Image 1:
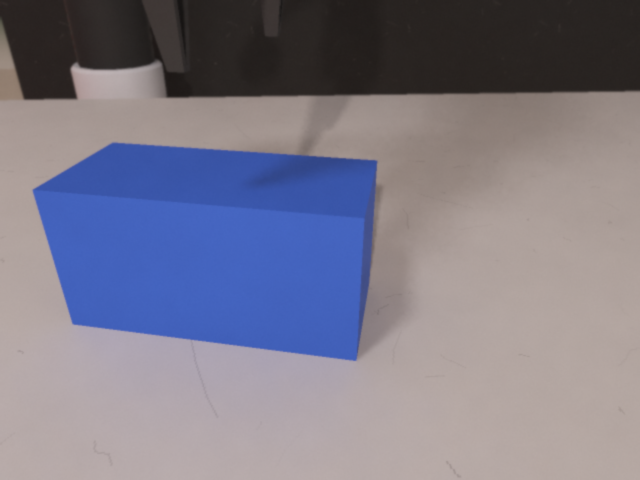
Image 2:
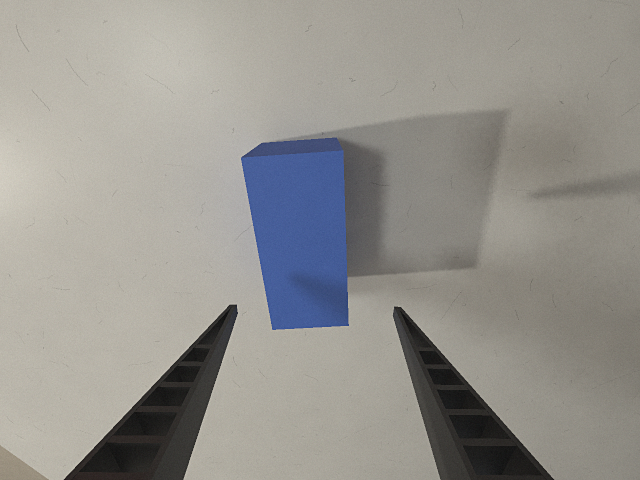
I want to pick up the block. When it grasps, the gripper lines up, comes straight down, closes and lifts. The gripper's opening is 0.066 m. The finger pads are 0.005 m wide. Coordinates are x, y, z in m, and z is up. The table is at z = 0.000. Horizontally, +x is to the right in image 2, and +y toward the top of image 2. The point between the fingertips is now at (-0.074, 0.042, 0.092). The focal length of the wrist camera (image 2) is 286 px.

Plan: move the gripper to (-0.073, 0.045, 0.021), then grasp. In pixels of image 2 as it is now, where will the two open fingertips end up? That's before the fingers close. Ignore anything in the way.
(267, 233) and (370, 235)

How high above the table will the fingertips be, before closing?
0.021 m

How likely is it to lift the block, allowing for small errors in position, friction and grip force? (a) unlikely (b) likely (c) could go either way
c

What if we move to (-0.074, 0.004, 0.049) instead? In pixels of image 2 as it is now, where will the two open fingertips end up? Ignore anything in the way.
(262, 313) and (370, 314)

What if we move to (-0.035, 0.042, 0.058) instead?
(327, 267) and (452, 269)

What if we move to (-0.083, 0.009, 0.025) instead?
(255, 283) and (352, 285)

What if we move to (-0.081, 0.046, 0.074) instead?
(232, 278) and (371, 280)

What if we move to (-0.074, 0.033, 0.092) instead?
(240, 326) and (391, 328)

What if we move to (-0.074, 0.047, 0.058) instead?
(252, 259) and (379, 261)

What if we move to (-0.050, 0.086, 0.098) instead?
(287, 215) and (482, 218)
